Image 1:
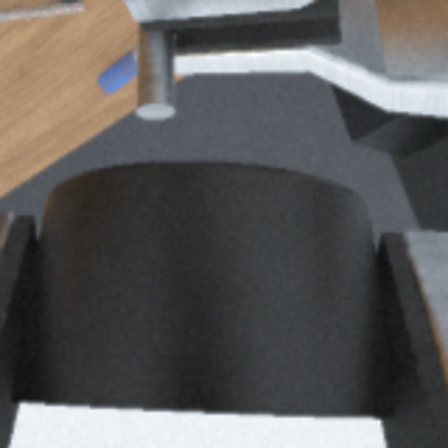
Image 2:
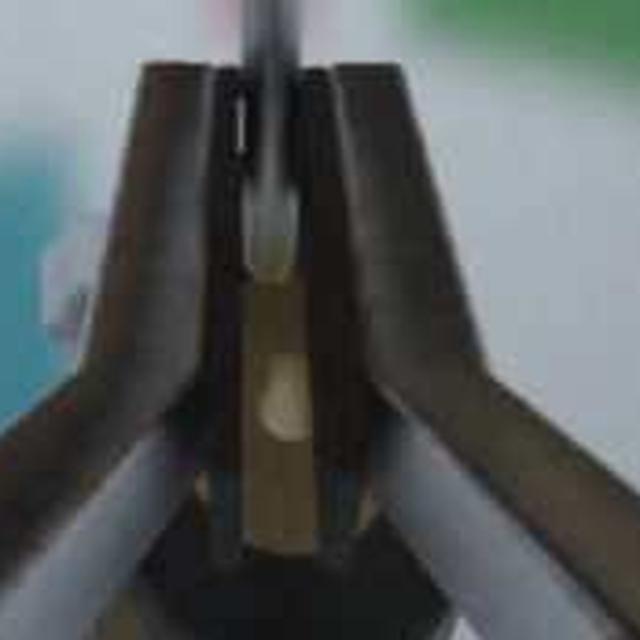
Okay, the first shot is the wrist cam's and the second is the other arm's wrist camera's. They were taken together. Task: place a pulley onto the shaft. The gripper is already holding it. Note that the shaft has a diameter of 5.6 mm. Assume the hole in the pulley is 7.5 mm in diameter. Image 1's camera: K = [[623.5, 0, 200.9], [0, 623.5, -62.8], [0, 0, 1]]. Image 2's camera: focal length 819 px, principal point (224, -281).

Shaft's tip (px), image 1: (155, 111)
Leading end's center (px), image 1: (207, 206)
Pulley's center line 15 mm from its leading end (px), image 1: (203, 343)
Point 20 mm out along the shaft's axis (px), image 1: (154, 267)
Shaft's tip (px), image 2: (269, 256)
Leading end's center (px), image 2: (289, 395)
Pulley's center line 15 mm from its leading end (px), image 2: (290, 456)
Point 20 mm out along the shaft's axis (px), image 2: (269, 363)
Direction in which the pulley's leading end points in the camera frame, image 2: [-0.04, -0.87, -0.49]
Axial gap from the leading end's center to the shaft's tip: 13.1 mm
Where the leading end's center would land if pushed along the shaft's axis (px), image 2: (291, 322)
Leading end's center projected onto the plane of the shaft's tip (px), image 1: (203, 111)

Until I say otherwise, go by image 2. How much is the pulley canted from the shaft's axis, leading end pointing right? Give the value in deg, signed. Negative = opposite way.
-1

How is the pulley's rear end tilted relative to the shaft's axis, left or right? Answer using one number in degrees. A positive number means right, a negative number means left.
1

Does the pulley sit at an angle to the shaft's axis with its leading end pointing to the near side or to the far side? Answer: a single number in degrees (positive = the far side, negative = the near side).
-5

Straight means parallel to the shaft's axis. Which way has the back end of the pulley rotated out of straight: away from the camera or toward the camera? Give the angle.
Away from the camera, 5°

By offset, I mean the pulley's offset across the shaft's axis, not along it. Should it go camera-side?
No.

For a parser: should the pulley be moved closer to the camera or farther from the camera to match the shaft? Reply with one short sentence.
It should be moved farther from the camera.

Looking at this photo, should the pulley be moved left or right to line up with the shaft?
It should be moved left.

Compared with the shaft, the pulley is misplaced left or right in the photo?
Right

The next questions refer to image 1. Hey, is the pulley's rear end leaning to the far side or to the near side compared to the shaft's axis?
Far side

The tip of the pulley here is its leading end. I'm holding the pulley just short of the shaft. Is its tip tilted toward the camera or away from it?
Toward the camera.
